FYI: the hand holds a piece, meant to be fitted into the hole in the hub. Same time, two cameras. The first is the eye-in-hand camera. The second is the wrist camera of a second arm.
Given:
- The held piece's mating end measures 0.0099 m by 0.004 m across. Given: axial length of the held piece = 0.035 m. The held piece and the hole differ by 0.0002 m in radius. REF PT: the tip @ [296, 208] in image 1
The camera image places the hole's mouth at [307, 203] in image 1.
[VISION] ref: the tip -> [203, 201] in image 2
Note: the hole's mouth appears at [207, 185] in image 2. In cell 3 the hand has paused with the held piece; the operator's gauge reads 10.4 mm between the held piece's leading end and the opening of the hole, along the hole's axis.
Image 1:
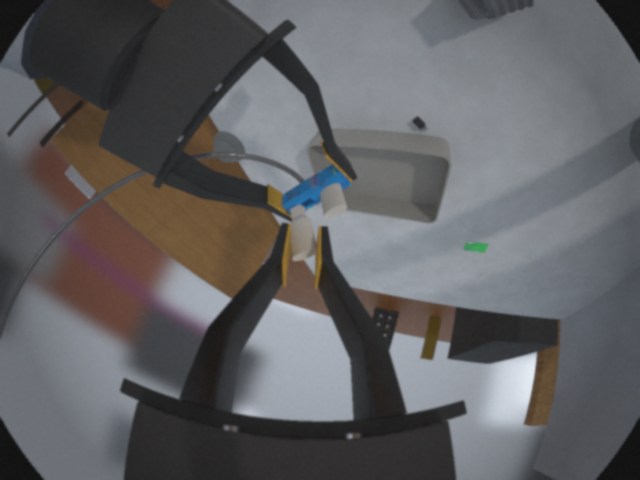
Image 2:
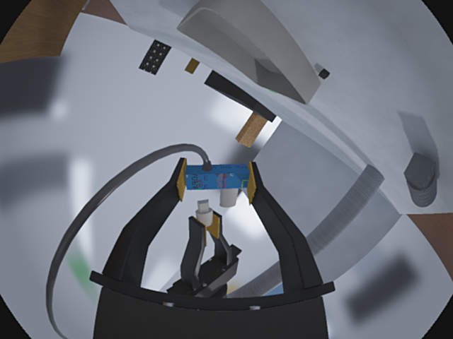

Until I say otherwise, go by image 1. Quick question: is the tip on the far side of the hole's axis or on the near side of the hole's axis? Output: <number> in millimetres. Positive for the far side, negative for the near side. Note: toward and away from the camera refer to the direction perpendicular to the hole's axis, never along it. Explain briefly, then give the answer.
Image 1: tip at [296, 208], hole at [307, 203]
Image 2: tip at [203, 201], hole at [207, 185]
Let g be the gap along the axis, d the offset away from image 1's camera, and s the offset to the right in image 1
s ≈ -7.3 mm
In image 1 it looks 2.6 mm out along the axis: 0.61 g + 0.79 d + 0.03 s = 2.6
In image 2 it looks 13.0 mm out along the axis: 0.8 g - 0.49 d - 0.34 s = 13.0
Solving: g = 10.4 mm, d = -4.5 mm
Answer: -4.5
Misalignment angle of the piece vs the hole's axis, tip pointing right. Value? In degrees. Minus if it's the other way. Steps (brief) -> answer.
Tip at [296, 208]
30 mm back along its center line: [303, 247]
If it were straight, that would be at [297, 243]
The difference has a component of 5.5 px right
At about 1.83 px/mm, that's 5.5 / 1.83 = 3.0 mm
Its back end leans asin(3.0 / 30) = 6° that way, so its tip points left
Answer: -6
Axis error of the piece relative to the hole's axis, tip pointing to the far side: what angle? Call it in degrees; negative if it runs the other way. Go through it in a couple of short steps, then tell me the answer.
Tip at [296, 208]
30 mm back along its center line: [303, 247]
If it were straight, that would be at [297, 243]
The difference has a component of 4.5 px to the far side
At about 1.23 px/mm, that's 4.5 / 1.23 = 3.7 mm
Its back end leans asin(3.7 / 30) = 7° that way, so its tip points to the near side
Answer: -7
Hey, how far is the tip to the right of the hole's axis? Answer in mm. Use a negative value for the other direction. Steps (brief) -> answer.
Tip at [296, 208], hole at [307, 203]
Gap along the axis ≈ 10.4 mm
Pushed straight in, it lands at [296, 198]
Its miss has a component of 10.8 px left
Scale that way ≈ 1.48 px/mm
Offset = 10.8 / 1.48 = 7.3 mm
Answer: -7.3
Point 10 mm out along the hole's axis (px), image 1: [308, 212]
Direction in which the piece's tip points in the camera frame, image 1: [-0.19, -0.80, 0.57]
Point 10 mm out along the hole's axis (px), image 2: [207, 195]
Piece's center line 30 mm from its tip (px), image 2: [204, 220]
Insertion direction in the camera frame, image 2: [0.06, -0.86, -0.51]
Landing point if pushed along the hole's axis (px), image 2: [202, 191]
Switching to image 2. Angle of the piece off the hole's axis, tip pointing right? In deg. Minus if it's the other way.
-1
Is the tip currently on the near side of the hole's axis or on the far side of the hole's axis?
Near side
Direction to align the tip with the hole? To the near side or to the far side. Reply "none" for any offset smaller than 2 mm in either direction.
Far side
